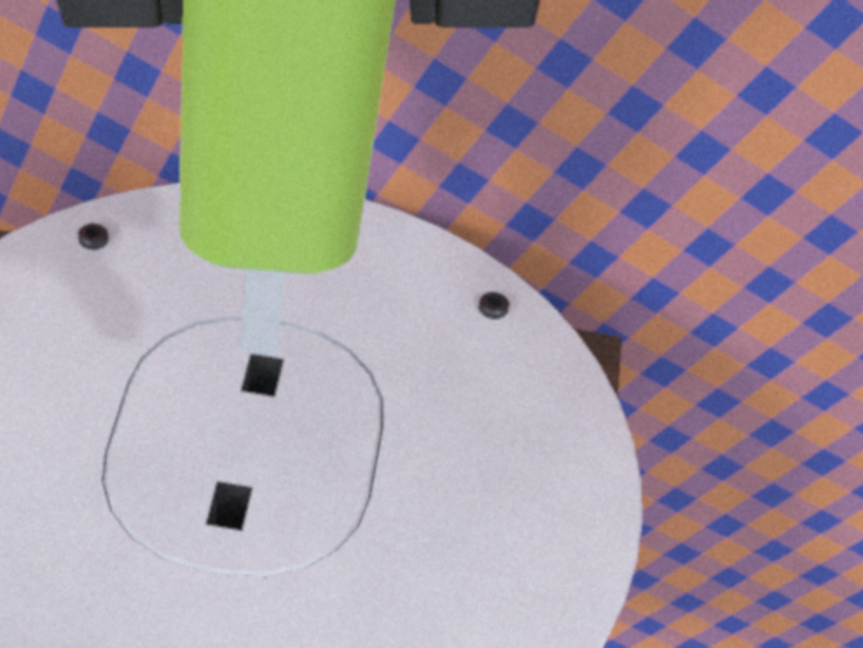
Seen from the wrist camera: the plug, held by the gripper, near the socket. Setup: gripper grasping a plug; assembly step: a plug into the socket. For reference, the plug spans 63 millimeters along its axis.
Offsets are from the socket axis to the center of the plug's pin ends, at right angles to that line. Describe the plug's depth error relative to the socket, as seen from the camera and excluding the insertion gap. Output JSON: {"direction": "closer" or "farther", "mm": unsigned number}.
{"direction": "farther", "mm": 5.4}

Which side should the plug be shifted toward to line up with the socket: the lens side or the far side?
the lens side

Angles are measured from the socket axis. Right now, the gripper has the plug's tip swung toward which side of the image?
Left

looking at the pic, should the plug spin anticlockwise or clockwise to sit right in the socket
clockwise

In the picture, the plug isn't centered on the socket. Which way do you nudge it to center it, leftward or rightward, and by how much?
Leftward, 0.9 mm

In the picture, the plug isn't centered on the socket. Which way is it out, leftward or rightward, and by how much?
Rightward, 0.9 mm

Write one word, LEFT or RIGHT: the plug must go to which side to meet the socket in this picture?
LEFT

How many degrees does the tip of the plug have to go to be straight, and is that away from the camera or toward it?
4°, away from the camera

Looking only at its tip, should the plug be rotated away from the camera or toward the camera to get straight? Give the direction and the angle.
Away from the camera, 4°
